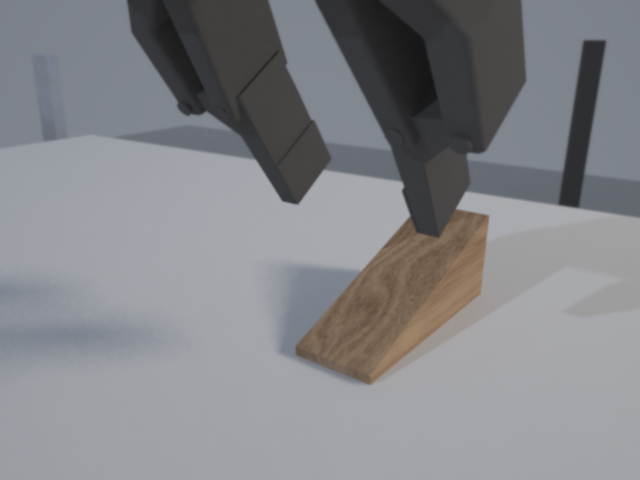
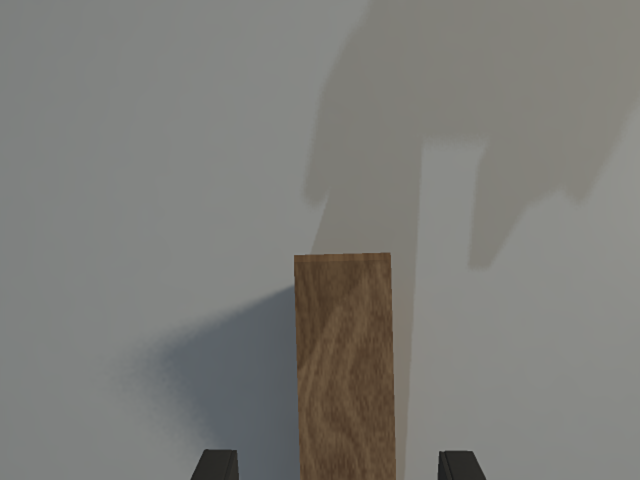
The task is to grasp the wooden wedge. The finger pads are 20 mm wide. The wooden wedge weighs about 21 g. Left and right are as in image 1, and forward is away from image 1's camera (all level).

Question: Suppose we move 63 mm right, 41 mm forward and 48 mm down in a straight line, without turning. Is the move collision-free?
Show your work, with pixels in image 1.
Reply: Path of the gripper's tip: (370, 192) to (522, 291)
Height above the table: 47 mm to -1 mm
After 40 mm, a finger hits the wooden wedge at (378, 251).
Answer: No.
